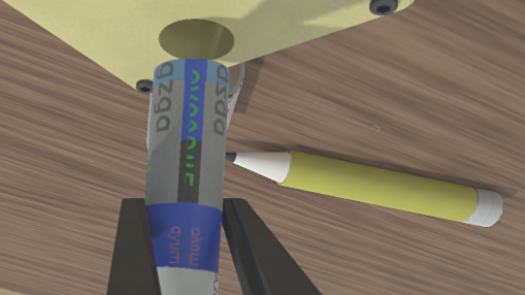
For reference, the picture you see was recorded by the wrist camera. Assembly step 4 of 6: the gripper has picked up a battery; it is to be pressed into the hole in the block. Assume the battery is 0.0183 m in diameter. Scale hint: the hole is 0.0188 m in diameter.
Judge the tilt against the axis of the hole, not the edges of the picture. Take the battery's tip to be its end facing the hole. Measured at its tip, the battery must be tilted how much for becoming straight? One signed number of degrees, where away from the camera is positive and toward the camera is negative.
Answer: +10°
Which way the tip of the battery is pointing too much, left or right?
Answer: It points too much to the left.
